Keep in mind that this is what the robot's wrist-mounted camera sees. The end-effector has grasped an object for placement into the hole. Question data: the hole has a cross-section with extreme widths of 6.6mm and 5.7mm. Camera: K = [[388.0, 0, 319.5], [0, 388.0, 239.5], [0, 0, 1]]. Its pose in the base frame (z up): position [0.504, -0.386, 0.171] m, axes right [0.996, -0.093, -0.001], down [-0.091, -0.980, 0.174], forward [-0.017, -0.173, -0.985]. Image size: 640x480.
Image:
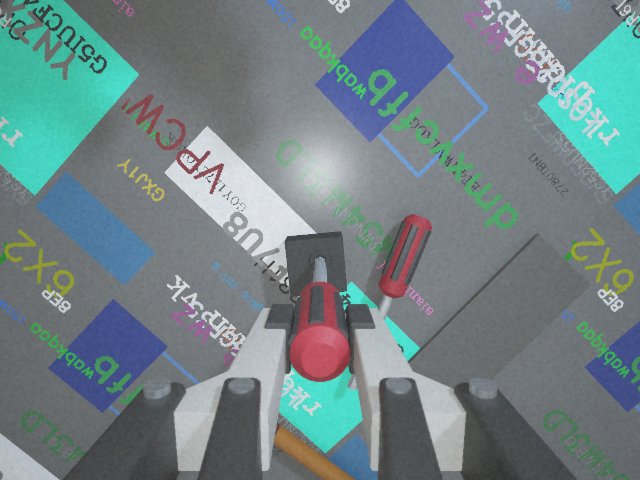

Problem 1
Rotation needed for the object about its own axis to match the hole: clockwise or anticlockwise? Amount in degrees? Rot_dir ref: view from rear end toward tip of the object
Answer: Anticlockwise, 5.3 deg

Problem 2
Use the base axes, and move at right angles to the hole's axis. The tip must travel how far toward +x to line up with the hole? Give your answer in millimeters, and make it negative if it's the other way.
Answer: +0.1

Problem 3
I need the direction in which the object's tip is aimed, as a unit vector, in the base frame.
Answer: [0.00, 0.00, -1.00]

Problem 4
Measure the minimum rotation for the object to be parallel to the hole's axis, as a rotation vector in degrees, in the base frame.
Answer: [0, 0, 0]

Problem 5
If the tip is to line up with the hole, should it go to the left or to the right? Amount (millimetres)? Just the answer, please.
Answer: Right, 0.1 mm

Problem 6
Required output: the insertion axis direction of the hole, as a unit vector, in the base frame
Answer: [0.00, 0.00, -1.00]
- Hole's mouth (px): (320, 261)
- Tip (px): (320, 261)
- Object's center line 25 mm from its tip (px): (320, 274)
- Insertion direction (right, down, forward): [0.00, -0.17, 0.98]
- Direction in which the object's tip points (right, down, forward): [0.00, -0.17, 0.98]

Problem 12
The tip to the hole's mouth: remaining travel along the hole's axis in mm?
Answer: Hard to tell from nearly end-on: roughly 0 to 9 mm. A look from the side would help.
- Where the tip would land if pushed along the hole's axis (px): (320, 261)
